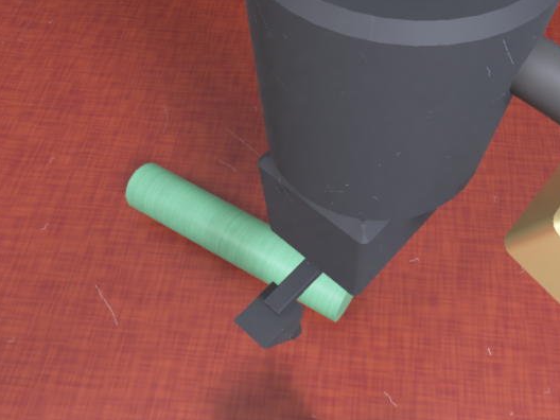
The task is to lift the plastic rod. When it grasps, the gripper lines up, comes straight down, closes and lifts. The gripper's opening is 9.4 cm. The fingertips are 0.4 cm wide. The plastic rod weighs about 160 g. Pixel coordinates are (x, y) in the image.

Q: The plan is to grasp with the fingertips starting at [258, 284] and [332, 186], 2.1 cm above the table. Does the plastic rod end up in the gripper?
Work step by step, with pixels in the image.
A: Way in: clear.
The fingers overlap it by 1.6 cm from their tips.
Width at the pads: 3.6 cm
Once gripped, the pads press on it about 10° from head-on.
Weight: about 160 g
Center of mass: [240, 238], 3.2 cm horizontally from the middle of where it's gripped
The pads can hold that.
Answer: Yes.
